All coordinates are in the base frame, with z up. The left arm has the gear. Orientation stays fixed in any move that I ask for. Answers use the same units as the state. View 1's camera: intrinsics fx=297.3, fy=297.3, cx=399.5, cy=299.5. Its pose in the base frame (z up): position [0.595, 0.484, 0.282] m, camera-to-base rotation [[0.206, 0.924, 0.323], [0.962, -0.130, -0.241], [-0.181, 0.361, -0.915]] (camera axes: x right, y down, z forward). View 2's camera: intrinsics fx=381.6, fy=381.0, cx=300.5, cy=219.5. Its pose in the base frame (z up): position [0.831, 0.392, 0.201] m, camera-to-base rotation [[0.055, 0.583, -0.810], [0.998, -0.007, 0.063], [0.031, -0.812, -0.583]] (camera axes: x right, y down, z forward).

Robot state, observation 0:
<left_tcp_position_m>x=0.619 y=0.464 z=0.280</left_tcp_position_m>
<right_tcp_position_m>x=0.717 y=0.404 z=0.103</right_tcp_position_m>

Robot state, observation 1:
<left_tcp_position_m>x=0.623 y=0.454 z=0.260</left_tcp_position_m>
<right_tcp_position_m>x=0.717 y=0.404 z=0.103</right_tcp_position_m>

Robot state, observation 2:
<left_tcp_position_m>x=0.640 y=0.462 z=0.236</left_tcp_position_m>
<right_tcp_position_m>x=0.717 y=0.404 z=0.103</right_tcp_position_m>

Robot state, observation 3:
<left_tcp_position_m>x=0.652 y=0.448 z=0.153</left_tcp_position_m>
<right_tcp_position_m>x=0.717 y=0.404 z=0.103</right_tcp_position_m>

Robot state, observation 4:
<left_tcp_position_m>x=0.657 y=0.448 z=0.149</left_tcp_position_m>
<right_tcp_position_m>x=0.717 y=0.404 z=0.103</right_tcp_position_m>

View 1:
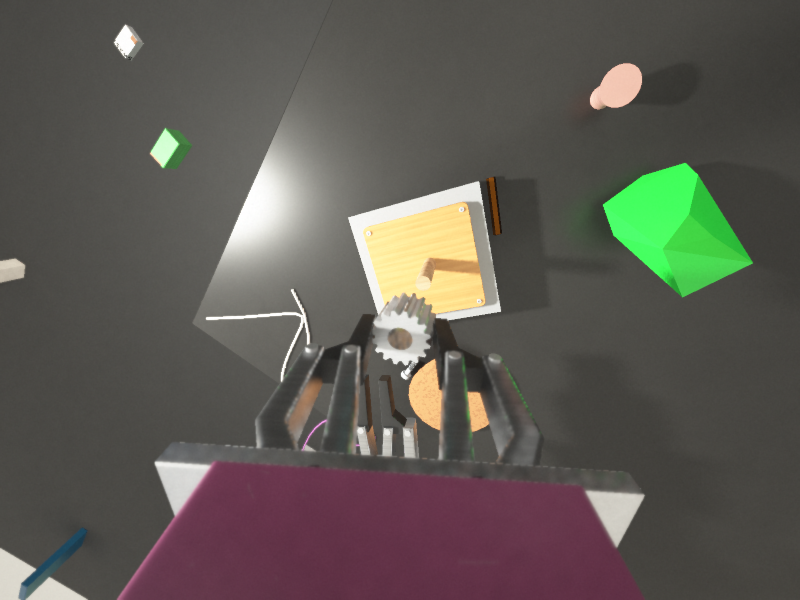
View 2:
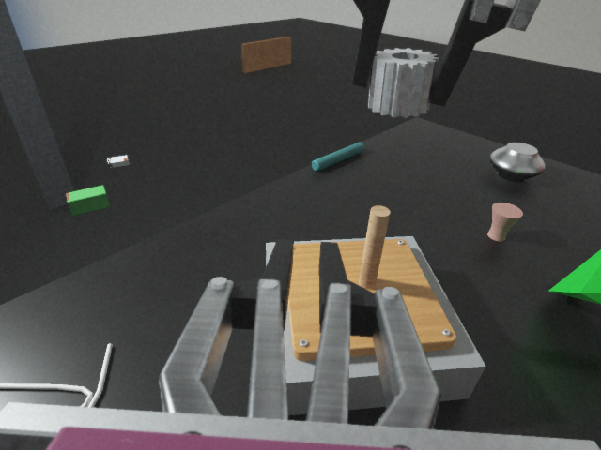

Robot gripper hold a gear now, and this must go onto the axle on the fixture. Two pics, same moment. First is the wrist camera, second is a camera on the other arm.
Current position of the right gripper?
x=0.717 y=0.404 z=0.103
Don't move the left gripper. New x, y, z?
x=0.657 y=0.448 z=0.149
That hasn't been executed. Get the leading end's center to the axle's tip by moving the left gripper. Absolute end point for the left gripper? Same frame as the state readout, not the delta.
x=0.658 y=0.449 z=0.090
